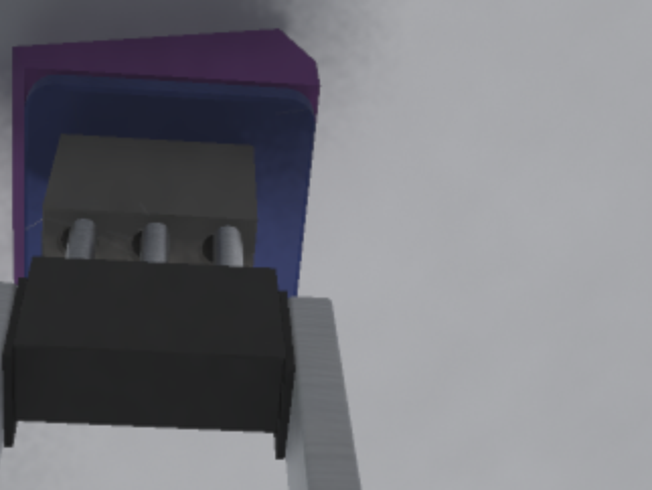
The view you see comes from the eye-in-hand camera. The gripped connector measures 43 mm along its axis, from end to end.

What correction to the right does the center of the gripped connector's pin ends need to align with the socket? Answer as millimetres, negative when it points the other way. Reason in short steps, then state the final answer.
Tip at (155, 234), socket at (148, 246)
Gap along the axis ≈ 2.3 mm
Pushed straight in, it lands at (156, 228)
Its miss has a component of 6.3 px to the right
Scale that way ≈ 5.91 px/mm
Offset = 6.3 / 5.91 = 1.1 mm
Answer: -1.1
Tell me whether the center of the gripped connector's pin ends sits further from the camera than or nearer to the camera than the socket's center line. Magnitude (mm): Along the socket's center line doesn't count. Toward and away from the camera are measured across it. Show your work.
Tip at (155, 234), socket at (148, 246)
Gap along the axis ≈ 2.3 mm
Pushed straight in, it lands at (156, 228)
Its miss has a component of 19.2 px nearer to the camera
Scale that way ≈ 5.16 px/mm
Offset = 19.2 / 5.16 = 3.7 mm
Answer: nearer, 3.7 mm
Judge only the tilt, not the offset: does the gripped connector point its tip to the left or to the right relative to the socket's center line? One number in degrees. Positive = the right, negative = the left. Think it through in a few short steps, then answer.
Tip at (155, 234)
30 mm back along its center line: (150, 335)
If it were straight, that would be at (147, 333)
The difference has a component of 3.6 px to the right
At about 6.81 px/mm, that's 3.6 / 6.81 = 0.5 mm
Its rear end leans asin(0.5 / 30) = 1° that way, so its tip points to the left
Answer: -1
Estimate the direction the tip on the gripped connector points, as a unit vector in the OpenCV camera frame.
[0.00, -0.47, 0.89]
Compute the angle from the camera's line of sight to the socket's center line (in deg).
30 degrees
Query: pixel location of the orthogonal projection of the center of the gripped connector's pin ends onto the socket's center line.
(147, 253)
